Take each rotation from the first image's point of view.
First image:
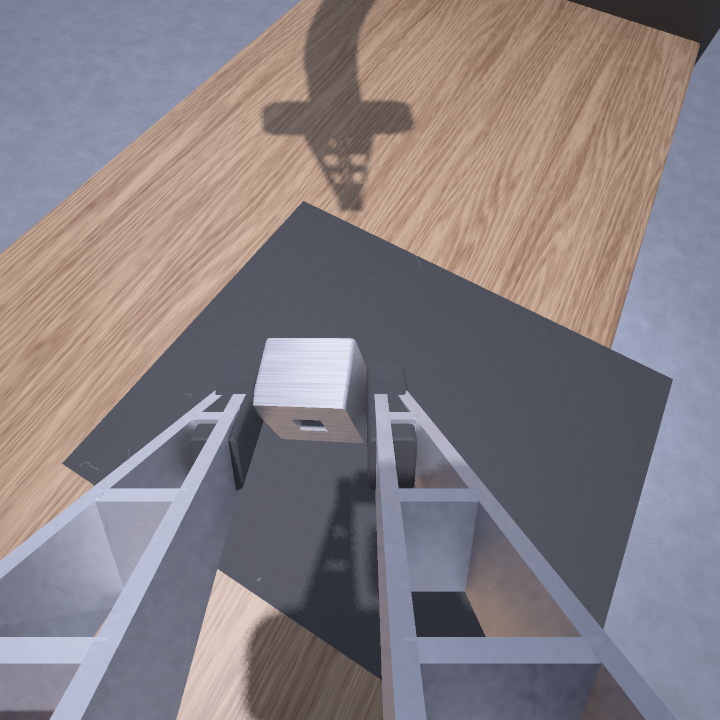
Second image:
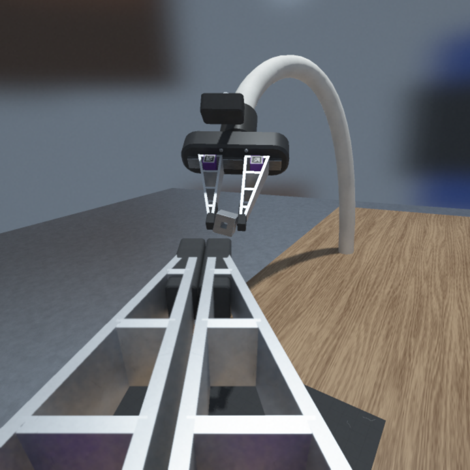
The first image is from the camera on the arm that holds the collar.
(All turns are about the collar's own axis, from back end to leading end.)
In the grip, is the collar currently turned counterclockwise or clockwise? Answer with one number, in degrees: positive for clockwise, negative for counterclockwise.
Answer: -11
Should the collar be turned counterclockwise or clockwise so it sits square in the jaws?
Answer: Clockwise
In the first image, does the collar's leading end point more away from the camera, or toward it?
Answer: Away
